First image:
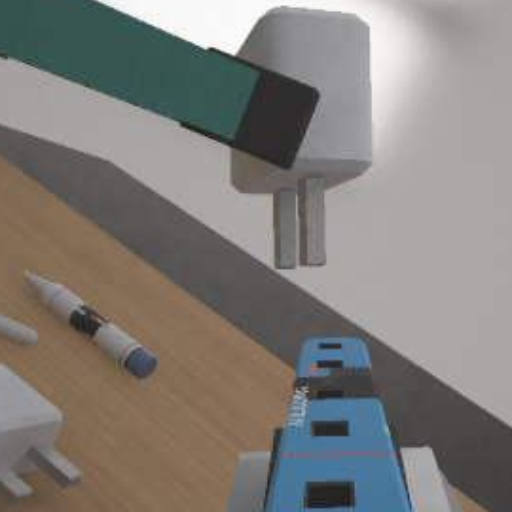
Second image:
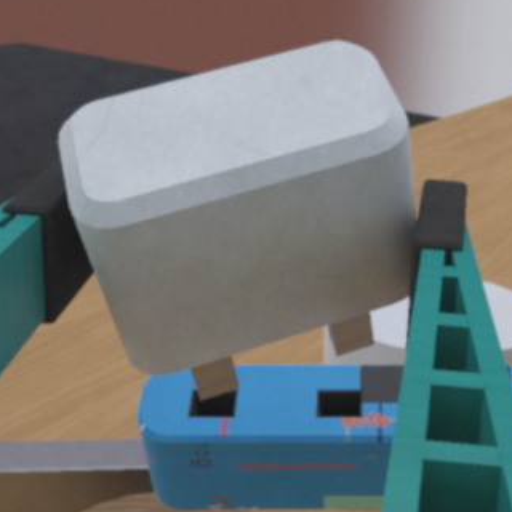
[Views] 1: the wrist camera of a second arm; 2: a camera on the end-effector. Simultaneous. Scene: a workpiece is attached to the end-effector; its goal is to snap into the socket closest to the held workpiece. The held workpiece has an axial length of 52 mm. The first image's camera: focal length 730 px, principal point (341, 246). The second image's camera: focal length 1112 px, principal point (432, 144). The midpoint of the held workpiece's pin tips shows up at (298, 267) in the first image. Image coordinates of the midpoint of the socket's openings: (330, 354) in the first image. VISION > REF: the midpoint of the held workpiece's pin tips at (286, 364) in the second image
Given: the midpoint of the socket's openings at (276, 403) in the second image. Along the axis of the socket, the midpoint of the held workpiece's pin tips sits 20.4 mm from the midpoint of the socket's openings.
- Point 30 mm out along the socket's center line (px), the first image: (326, 224)
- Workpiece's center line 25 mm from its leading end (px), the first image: (296, 157)
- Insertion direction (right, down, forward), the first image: [0.02, 1.00, 0.04]
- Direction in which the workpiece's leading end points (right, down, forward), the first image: [0.02, 1.00, -0.05]
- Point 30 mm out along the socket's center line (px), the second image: (266, 292)
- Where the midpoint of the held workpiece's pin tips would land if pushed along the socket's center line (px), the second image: (292, 436)
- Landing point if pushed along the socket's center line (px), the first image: (300, 357)

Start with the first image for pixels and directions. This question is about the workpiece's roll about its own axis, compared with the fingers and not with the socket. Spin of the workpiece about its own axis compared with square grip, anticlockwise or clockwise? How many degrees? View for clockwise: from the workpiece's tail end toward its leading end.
25° anticlockwise

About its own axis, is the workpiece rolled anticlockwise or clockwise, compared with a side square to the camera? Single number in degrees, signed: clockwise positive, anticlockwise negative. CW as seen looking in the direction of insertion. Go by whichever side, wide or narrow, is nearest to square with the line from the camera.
-16

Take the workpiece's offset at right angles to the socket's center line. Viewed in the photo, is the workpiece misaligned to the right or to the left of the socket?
Left

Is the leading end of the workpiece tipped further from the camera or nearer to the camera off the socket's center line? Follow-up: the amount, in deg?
5° nearer

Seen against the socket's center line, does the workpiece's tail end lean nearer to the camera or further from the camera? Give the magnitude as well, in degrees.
5° further

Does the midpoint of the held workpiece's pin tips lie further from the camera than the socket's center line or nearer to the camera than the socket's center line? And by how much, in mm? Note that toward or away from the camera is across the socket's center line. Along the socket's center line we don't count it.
2.9 mm nearer

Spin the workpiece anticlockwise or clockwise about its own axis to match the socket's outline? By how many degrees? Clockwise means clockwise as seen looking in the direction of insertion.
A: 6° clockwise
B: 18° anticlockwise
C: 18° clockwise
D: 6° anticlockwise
C

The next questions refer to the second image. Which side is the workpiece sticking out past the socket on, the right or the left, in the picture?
right

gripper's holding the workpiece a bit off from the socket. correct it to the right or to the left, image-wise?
to the left
